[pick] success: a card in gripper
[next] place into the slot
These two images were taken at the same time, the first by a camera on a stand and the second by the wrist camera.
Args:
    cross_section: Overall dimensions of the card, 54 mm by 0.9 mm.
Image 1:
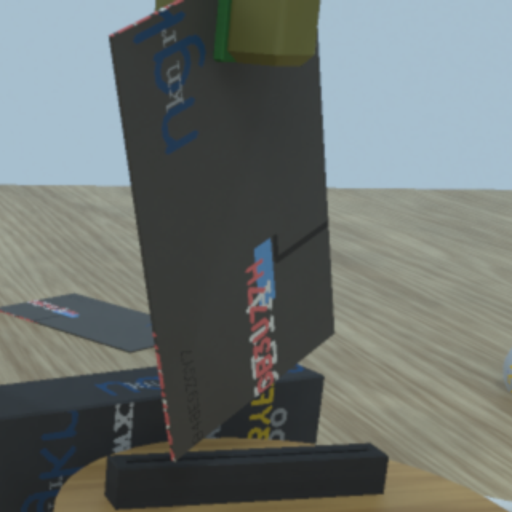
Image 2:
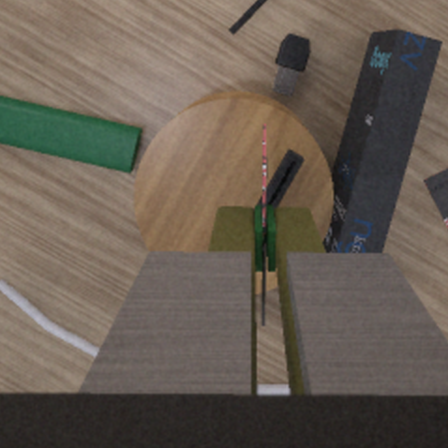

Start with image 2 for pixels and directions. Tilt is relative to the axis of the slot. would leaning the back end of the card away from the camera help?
yes
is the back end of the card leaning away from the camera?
no
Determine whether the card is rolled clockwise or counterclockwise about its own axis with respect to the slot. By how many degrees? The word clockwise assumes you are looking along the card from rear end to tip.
counterclockwise, 29 deg
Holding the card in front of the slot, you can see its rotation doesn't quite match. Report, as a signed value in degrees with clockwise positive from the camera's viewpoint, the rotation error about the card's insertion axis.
-29 degrees
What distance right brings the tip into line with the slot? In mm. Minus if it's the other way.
0
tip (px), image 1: [257, 394]
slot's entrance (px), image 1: [250, 454]
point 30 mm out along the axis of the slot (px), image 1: [265, 318]
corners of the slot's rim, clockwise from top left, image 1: [127, 459], [363, 447], [367, 450], [130, 462]
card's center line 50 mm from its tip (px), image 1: [235, 174]
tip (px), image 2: [265, 222]
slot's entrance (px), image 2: [265, 212]
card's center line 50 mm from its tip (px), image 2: [264, 220]
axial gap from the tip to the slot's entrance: 14 mm
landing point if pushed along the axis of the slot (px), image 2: [264, 212]
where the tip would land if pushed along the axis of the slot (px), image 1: [250, 455]
